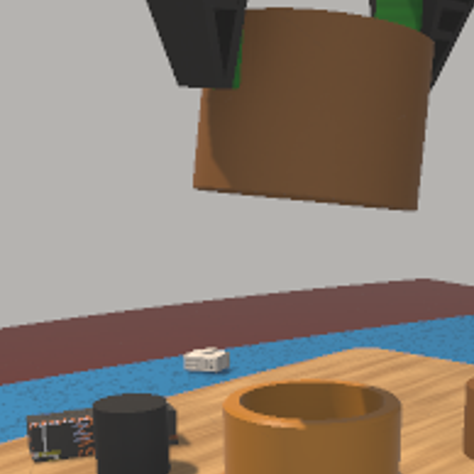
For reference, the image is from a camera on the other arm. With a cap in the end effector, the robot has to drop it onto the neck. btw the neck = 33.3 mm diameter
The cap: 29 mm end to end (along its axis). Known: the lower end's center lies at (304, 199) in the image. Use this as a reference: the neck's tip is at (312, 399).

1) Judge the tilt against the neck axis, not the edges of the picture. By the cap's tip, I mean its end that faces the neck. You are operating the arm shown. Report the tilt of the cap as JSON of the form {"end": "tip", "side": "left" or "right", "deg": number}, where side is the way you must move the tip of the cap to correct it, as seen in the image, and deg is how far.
{"end": "tip", "side": "right", "deg": 5.7}

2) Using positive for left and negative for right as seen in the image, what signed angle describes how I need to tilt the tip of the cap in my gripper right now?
-5.7°

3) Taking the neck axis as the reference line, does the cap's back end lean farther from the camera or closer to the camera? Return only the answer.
Farther

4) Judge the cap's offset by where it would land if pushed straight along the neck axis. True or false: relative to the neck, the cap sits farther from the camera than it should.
False

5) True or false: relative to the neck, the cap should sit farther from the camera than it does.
True

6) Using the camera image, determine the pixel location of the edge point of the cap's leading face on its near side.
(305, 196)

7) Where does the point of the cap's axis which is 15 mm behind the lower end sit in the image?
(313, 114)

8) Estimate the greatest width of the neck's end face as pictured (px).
172

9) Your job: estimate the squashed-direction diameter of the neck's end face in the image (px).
44

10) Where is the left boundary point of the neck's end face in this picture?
(226, 399)

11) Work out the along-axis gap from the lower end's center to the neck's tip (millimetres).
37.1

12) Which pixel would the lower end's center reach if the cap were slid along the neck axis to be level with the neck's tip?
(304, 405)

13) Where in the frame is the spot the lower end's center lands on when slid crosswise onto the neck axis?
(312, 198)
